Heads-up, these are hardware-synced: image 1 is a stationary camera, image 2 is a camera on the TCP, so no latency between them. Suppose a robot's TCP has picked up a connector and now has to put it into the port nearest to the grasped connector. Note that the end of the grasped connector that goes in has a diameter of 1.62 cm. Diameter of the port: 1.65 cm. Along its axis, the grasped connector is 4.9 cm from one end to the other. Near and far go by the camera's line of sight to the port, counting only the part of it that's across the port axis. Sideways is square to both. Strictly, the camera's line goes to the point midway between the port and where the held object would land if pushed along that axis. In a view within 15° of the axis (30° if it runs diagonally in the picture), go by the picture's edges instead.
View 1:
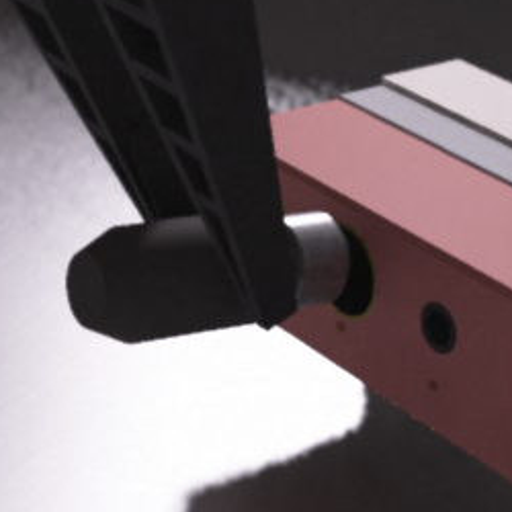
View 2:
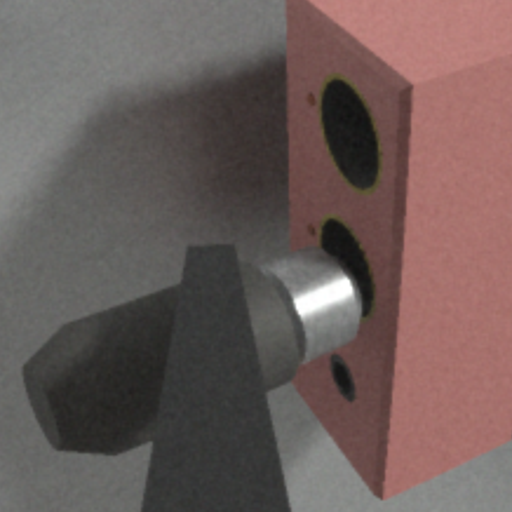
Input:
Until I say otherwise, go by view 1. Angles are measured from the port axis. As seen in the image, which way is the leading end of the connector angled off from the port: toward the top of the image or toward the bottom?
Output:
bottom

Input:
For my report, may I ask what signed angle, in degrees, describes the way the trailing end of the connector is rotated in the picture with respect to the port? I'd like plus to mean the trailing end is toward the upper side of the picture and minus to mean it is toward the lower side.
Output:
+7°

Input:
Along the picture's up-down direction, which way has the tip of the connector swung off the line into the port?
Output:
Downward

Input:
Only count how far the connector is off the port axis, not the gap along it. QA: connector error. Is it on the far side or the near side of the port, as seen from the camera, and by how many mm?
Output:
Near side, 2.1 mm

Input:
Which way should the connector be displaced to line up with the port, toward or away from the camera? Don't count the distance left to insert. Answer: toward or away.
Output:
away

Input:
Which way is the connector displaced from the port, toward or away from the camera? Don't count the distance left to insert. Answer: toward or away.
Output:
toward

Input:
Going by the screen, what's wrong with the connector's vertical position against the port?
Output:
It's high
